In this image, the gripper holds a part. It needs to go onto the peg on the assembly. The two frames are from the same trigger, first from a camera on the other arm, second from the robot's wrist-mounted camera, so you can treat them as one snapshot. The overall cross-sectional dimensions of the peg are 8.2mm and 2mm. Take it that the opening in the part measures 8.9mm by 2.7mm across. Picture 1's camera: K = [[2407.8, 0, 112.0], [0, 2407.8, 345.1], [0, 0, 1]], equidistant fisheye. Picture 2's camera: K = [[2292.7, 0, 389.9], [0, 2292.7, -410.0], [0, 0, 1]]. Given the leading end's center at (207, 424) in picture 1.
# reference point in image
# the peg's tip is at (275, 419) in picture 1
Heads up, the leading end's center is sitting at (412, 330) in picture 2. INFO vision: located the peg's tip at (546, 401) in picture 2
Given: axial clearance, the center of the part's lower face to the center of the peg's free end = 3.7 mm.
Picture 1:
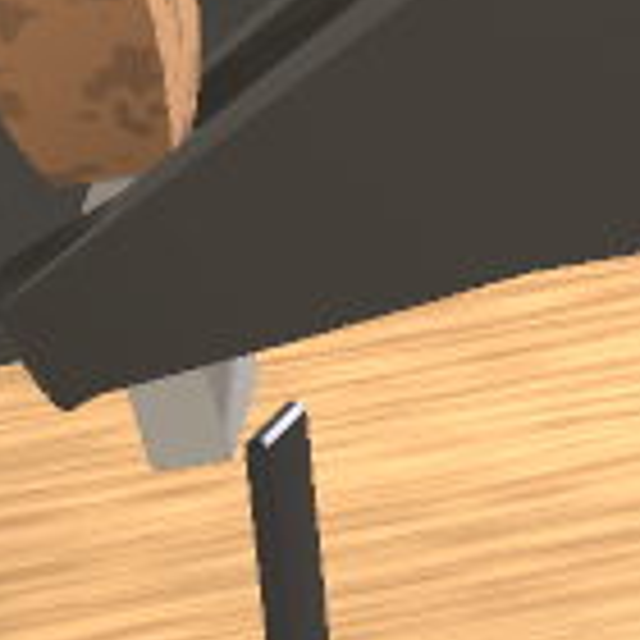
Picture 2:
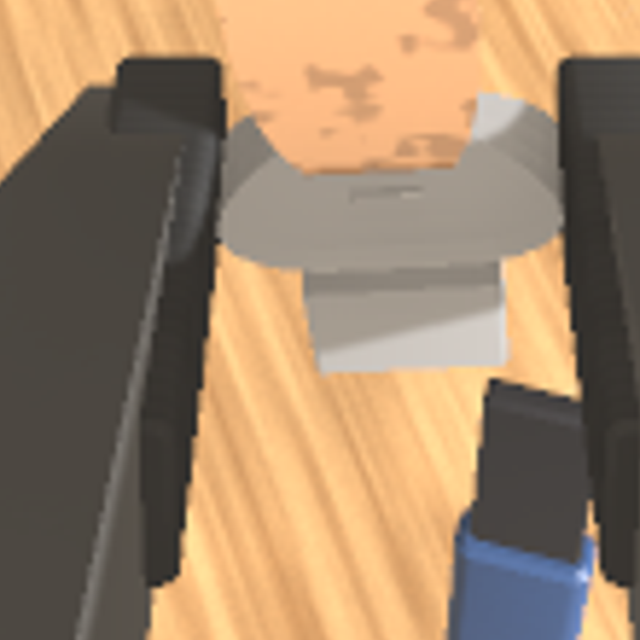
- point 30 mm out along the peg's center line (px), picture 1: (233, 41)
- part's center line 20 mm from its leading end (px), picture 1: (134, 179)
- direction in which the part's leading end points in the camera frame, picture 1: [0.27, 0.86, 0.43]
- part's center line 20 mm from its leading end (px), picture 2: (383, 137)
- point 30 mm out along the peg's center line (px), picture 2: (580, 165)
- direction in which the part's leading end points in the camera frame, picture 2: [0.09, 0.78, 0.62]
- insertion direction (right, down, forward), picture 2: [-0.02, 0.70, 0.72]
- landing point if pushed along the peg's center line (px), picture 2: (411, 356)
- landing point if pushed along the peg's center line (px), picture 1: (213, 470)
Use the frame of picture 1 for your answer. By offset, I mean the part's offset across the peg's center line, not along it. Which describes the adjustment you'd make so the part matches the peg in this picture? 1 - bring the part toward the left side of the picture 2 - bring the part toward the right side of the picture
2
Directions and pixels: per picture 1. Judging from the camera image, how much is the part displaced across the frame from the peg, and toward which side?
5.0 mm toward the left
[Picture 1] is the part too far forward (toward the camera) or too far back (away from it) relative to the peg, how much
too far forward, 7.9 mm
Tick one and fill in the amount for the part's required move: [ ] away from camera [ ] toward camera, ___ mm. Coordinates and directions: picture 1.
Away from camera, 7.9 mm
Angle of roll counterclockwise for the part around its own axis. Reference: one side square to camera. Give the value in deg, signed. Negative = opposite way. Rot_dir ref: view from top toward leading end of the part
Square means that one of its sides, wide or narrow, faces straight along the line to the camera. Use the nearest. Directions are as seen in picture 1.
-18.5
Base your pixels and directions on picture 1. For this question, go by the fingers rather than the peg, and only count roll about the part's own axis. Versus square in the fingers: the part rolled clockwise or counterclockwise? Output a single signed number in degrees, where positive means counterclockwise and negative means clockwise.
-0.3
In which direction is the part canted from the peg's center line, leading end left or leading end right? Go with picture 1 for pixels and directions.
right
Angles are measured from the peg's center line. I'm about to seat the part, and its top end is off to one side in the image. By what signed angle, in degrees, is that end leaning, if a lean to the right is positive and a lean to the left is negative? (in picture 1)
-8.6°
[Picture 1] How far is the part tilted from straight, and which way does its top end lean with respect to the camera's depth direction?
4.5 degrees, top end toward the camera
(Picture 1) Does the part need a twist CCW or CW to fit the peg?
It needs a 14.0° twist CW.
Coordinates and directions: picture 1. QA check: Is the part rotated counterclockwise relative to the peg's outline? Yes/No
Yes
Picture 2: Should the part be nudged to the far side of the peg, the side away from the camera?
No
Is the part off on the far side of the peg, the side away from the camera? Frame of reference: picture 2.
Yes
